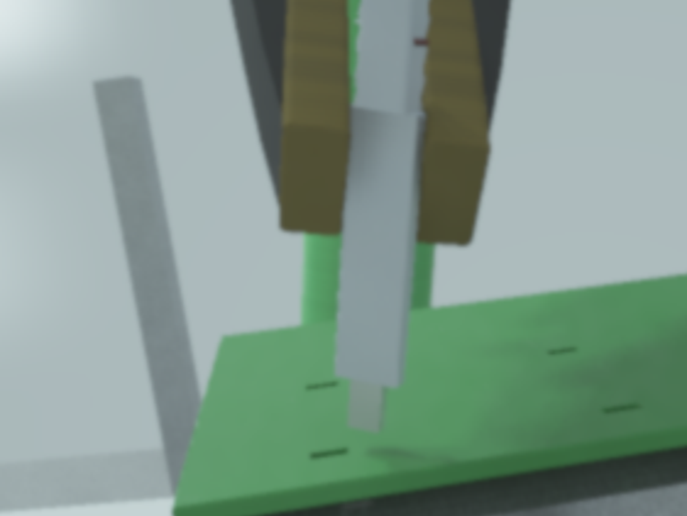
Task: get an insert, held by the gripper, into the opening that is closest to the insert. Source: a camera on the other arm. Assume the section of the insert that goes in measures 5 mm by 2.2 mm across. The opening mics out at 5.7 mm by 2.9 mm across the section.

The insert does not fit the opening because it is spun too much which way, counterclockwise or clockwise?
clockwise
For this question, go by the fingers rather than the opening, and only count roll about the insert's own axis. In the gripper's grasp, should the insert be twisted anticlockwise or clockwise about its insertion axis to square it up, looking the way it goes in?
Anticlockwise
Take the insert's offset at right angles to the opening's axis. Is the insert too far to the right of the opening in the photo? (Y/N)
Y
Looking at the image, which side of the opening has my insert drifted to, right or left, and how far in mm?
Right, 6 mm
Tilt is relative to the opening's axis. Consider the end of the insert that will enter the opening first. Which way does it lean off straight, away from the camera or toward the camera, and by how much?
Away from the camera, 6.3°
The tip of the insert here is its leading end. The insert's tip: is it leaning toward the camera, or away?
away
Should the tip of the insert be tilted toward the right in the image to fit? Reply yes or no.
yes
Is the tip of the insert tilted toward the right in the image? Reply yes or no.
no
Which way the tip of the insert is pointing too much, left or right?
It points too much to the left.
